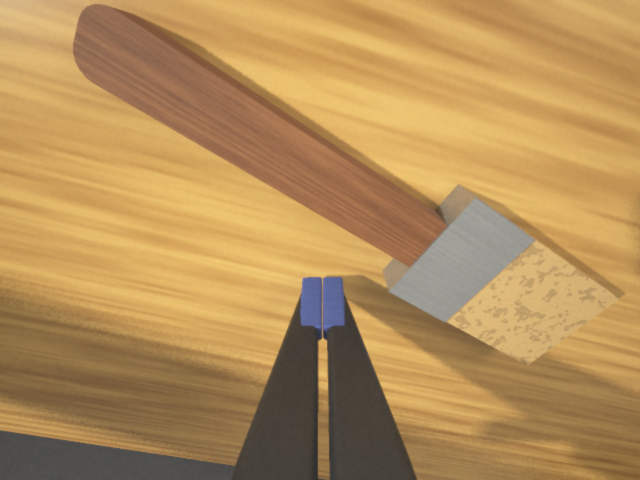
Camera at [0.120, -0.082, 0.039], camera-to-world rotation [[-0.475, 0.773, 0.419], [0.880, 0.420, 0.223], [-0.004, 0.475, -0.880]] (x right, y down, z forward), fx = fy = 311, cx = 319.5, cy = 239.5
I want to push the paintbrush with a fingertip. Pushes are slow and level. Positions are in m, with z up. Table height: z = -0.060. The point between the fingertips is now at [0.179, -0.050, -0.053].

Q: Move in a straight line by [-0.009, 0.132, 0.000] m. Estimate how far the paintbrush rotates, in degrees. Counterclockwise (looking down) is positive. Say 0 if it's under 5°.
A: 0

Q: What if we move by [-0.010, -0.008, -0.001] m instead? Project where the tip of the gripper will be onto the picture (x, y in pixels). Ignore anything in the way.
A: [315, 253]

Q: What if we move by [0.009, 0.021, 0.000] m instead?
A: [359, 321]
